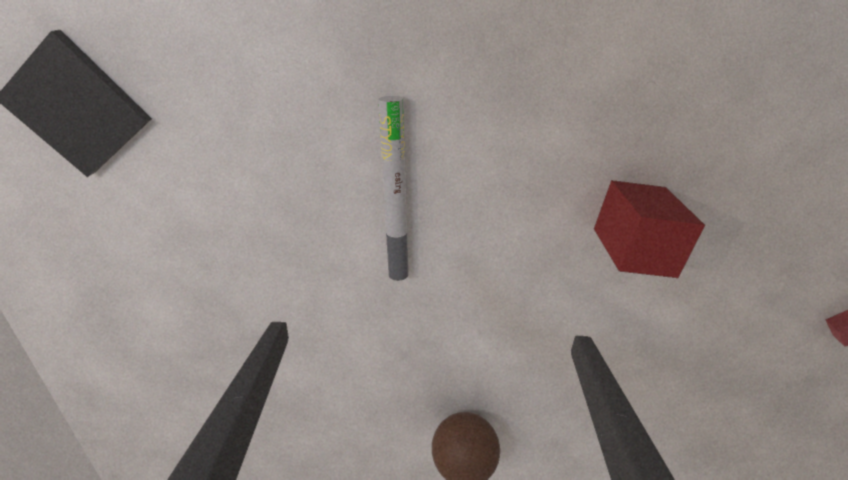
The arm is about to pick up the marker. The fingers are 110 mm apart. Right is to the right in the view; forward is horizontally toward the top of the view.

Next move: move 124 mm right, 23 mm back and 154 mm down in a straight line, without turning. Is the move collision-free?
No
